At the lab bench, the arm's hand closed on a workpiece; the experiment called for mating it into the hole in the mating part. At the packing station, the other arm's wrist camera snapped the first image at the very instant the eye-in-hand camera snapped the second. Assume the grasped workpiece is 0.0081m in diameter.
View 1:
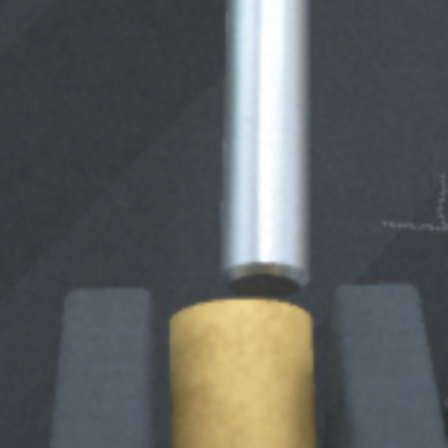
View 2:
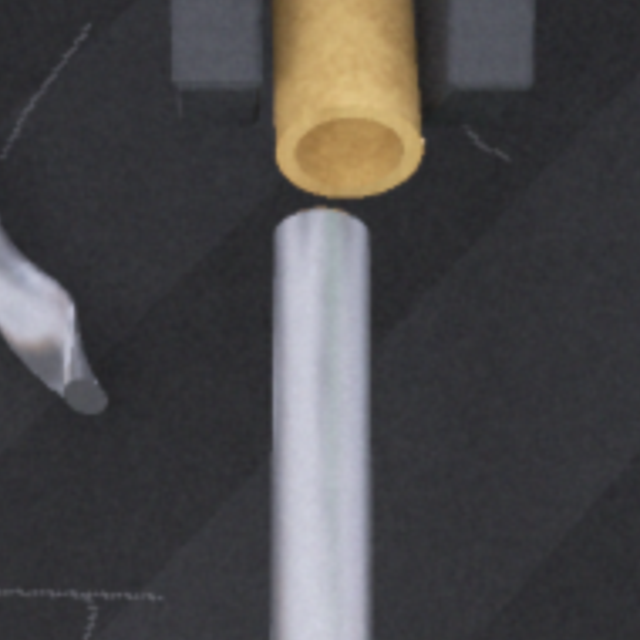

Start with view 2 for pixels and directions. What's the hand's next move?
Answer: Tilt the workpiece's rear end 2.3° to the right, pivoting on its leading end. Shift the workpiece 3 mm to the right and 4 mm toward the viewer. Then slide it straight in.
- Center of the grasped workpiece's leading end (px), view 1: (264, 286)
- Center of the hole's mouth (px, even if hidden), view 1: (240, 322)
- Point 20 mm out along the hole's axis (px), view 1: (235, 114)
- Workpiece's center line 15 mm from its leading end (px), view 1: (266, 138)
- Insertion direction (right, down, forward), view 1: [0.03, 0.92, -0.39]
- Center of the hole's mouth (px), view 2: (349, 153)
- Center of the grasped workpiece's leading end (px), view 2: (321, 229)
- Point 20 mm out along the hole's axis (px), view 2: (360, 364)
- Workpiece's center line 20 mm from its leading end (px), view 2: (321, 444)
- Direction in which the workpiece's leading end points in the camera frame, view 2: [-0.01, -0.96, 0.29]
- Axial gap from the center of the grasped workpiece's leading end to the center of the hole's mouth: 5 mm
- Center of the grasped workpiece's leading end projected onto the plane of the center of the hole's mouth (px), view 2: (319, 183)
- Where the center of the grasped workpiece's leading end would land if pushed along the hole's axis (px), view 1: (266, 336)
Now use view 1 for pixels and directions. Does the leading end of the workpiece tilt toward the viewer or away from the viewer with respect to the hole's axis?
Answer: Toward
